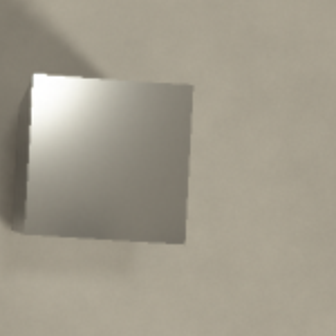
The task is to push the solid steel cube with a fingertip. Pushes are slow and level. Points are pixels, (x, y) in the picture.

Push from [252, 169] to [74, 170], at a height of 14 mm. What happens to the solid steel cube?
It slides along with almost no turn.
